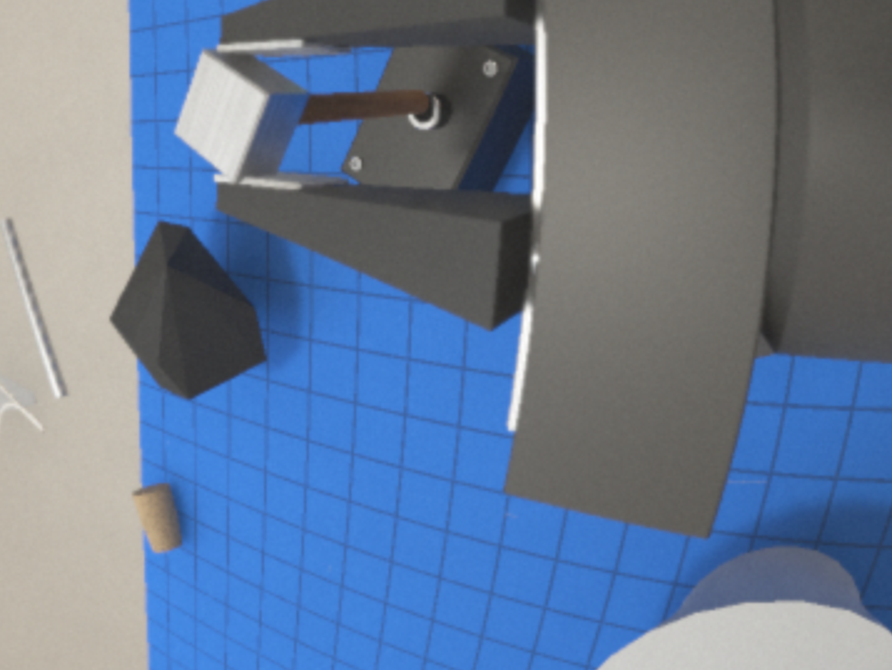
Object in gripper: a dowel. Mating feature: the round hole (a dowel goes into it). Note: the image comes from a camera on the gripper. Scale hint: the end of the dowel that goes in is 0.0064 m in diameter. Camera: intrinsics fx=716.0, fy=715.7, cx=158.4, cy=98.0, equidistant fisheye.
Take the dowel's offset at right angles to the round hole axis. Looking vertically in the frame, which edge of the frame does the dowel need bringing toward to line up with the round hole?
The bottom edge
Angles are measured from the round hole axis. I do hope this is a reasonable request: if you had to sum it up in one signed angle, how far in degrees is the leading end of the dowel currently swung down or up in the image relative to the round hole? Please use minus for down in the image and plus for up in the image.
+2.3°
